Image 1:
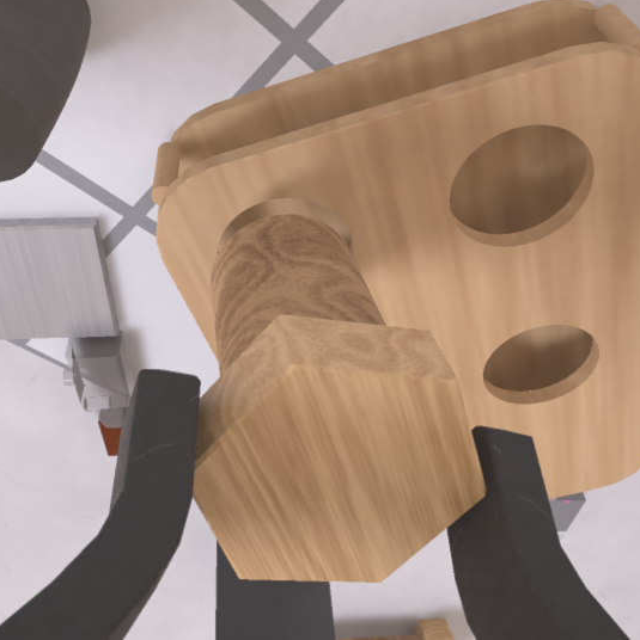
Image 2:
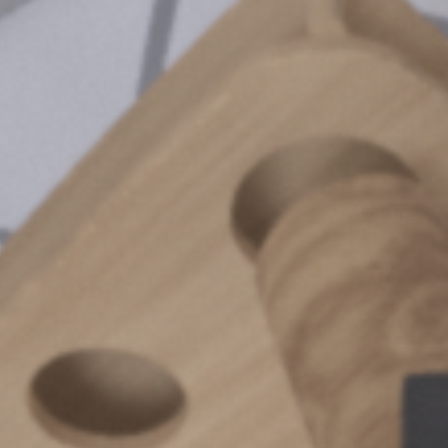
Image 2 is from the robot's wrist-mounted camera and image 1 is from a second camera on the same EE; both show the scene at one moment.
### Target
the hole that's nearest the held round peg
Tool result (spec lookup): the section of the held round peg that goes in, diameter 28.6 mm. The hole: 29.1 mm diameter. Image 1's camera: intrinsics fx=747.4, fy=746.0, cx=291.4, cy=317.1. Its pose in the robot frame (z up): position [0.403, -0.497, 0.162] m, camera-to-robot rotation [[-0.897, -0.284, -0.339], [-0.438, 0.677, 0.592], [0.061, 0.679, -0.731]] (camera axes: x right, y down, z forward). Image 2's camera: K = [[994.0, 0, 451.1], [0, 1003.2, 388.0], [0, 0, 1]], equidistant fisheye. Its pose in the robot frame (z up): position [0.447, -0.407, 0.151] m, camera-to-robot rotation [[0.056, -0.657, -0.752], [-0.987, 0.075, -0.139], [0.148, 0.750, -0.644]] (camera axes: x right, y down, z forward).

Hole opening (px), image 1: [285, 255]
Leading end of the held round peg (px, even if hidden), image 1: [282, 277]
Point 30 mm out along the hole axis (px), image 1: [294, 356]
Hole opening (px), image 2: [328, 217]
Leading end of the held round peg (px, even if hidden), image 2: [353, 253]
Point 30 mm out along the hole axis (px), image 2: [342, 368]
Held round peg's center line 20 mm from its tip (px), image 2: [401, 353]
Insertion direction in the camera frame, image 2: [-0.15, -0.75, 0.64]
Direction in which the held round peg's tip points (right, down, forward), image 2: [-0.36, -0.70, 0.61]
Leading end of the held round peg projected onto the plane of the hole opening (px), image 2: [347, 200]
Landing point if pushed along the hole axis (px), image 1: [279, 241]
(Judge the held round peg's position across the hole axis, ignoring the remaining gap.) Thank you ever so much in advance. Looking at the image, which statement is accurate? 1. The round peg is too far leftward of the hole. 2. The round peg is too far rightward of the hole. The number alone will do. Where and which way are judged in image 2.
2
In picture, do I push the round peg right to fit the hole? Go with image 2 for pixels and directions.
No
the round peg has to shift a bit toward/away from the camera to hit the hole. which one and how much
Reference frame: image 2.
away, 3 mm
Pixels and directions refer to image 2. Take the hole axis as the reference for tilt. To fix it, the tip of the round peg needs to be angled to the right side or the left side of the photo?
It needs to be angled to the right side.
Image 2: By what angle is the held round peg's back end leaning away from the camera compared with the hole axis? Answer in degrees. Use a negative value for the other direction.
0
